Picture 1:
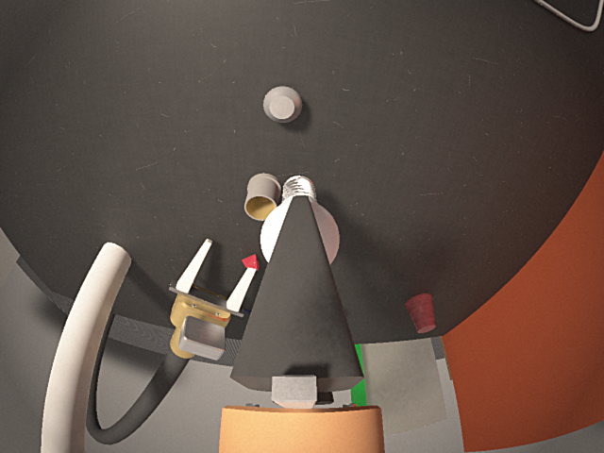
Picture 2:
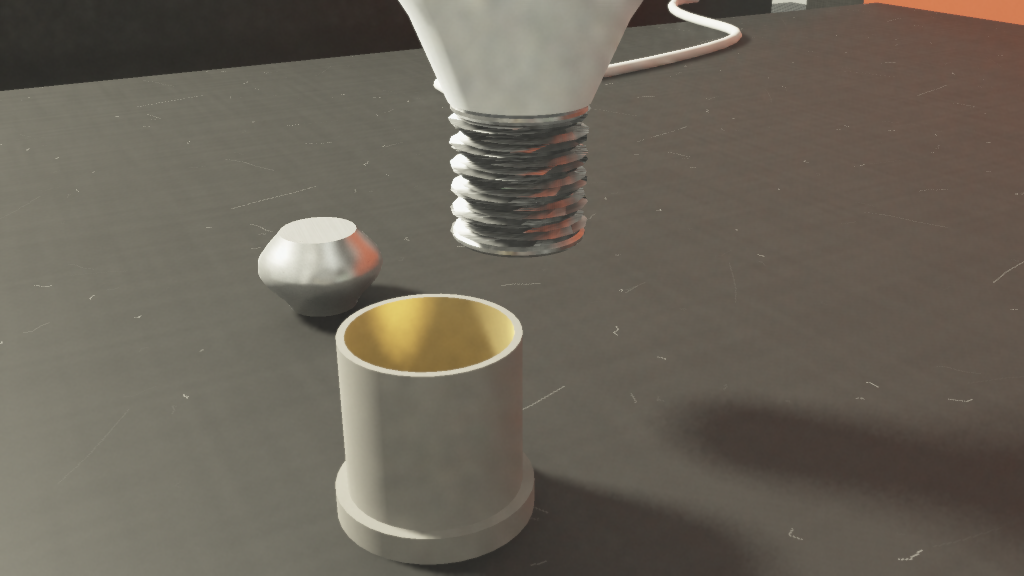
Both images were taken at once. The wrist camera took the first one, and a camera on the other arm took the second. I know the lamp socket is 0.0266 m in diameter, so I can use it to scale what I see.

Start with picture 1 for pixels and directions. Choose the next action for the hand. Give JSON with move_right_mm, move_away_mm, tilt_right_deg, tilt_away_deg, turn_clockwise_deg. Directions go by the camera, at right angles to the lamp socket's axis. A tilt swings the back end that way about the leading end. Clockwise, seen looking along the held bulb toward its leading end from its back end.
{"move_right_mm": -30.1, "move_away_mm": 26.5, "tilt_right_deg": -1, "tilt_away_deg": 1, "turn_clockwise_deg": 0}
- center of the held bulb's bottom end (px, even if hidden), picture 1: [299, 188]
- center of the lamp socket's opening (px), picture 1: [260, 208]
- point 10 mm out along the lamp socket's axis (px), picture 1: [259, 215]
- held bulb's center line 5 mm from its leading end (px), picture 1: [299, 192]
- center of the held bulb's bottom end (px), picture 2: [518, 235]
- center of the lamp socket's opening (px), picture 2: [429, 331]
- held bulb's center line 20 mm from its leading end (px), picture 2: [519, 132]
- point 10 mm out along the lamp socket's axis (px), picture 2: [427, 272]
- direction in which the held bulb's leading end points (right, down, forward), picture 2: [0.00, 0.92, 0.39]
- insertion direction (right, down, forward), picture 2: [0.00, 0.92, 0.40]
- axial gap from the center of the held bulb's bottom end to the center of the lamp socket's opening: 1.8 mm
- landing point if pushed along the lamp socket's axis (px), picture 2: [518, 244]
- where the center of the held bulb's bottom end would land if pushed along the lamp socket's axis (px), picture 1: [299, 187]
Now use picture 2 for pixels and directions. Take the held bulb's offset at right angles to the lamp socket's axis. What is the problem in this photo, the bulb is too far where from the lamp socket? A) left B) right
B
